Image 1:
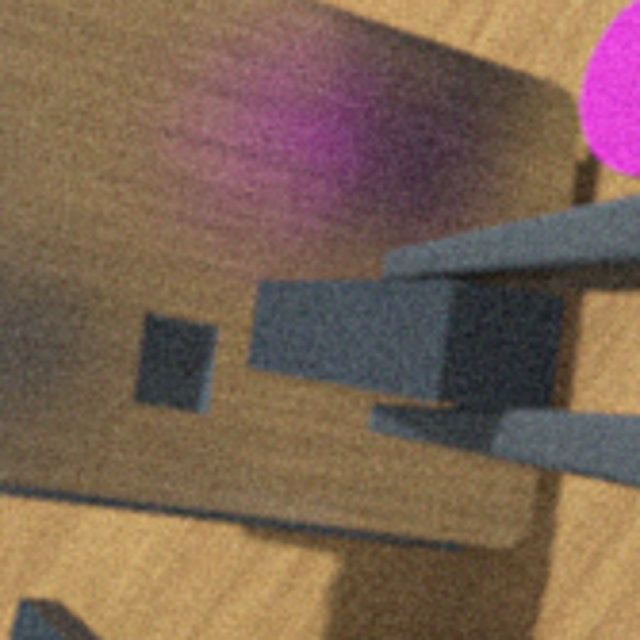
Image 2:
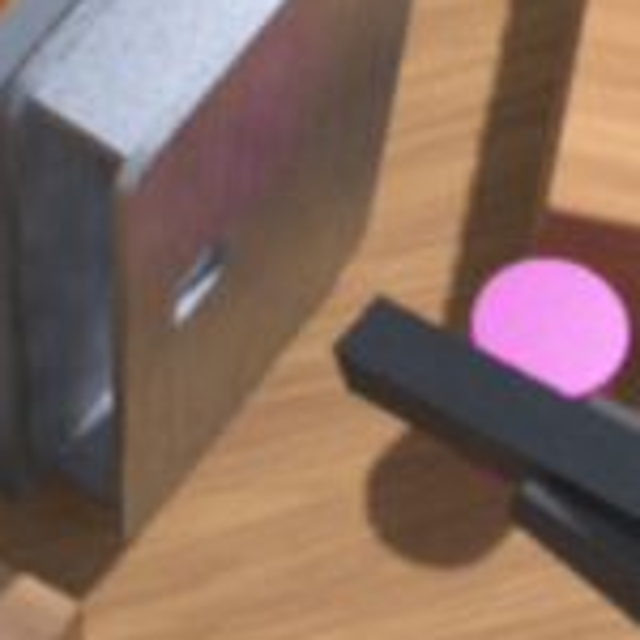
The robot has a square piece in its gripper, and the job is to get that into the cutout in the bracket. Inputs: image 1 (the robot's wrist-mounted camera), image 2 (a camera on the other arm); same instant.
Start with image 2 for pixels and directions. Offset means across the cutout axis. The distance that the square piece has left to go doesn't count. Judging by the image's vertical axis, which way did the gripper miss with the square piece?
Up
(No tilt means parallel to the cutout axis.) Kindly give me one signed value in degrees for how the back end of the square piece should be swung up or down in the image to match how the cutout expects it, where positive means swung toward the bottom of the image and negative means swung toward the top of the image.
+3.2°
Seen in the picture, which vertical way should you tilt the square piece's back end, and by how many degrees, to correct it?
Down, 3.2°
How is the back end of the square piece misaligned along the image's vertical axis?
Tilted up
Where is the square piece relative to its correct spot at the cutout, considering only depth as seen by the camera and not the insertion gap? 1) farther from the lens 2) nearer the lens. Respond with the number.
1
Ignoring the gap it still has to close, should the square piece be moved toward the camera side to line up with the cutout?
Yes
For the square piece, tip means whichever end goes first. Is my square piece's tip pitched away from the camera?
Yes.
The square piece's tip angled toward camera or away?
away
